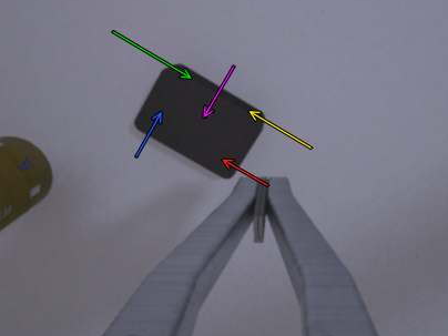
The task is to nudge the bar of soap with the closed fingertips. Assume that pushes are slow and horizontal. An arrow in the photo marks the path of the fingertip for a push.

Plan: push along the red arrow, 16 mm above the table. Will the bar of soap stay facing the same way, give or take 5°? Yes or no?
No
